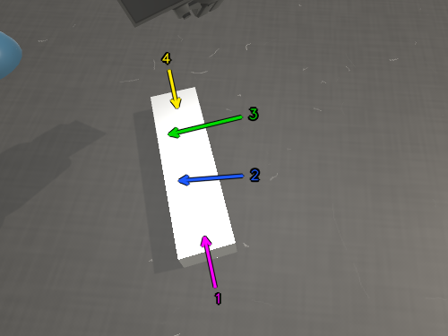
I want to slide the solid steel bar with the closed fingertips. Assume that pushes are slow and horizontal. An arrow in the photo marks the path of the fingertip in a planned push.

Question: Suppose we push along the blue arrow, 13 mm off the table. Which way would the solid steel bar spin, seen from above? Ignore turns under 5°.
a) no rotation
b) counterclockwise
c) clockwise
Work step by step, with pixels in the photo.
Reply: The push goes from (242, 175) to (180, 180).
In the photo, it goes mostly left.
The center of mass is at (190, 167).
The push's line passes below the center of mass.
Pushing left, below the center of mass, turns it clockwise.
Answer: c
